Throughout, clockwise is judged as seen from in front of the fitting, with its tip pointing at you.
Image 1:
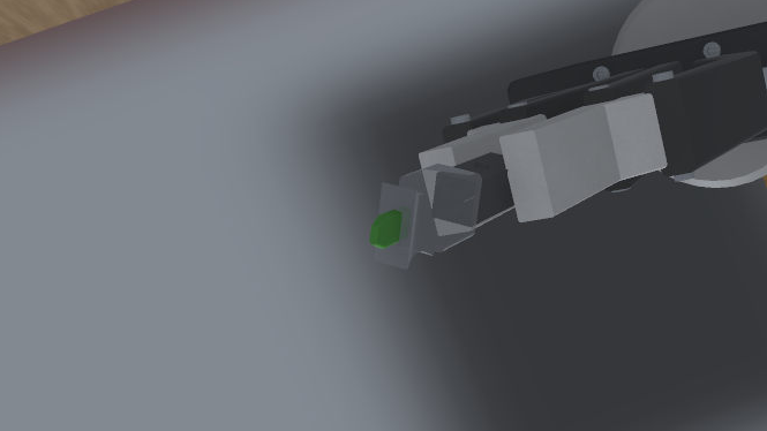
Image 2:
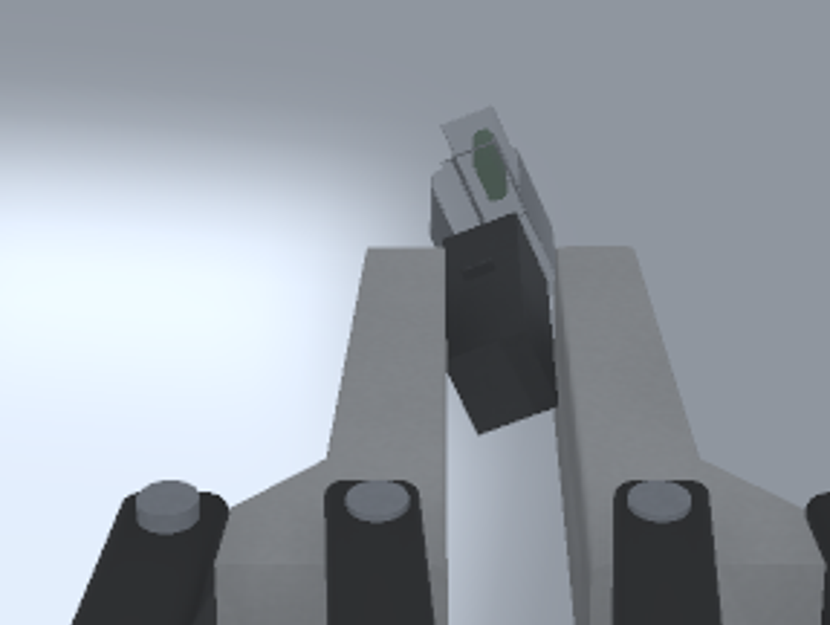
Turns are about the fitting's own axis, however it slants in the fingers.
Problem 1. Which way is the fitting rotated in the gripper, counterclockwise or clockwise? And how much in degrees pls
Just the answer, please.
23° clockwise
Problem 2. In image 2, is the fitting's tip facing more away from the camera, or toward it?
away
